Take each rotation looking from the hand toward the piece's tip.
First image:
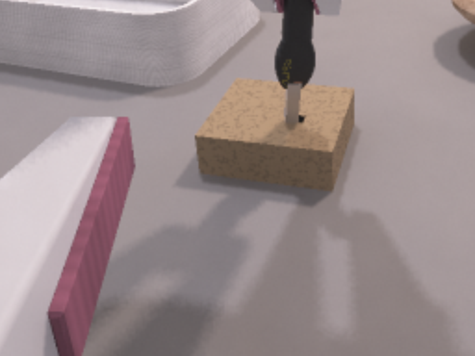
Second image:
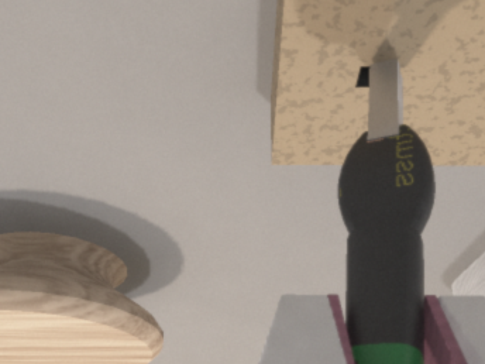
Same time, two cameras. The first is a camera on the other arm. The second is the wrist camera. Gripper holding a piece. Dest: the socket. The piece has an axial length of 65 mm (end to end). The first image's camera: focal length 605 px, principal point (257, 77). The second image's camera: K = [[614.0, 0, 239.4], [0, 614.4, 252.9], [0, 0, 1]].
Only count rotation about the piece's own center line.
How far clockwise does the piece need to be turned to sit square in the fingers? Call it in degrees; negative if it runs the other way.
22.5
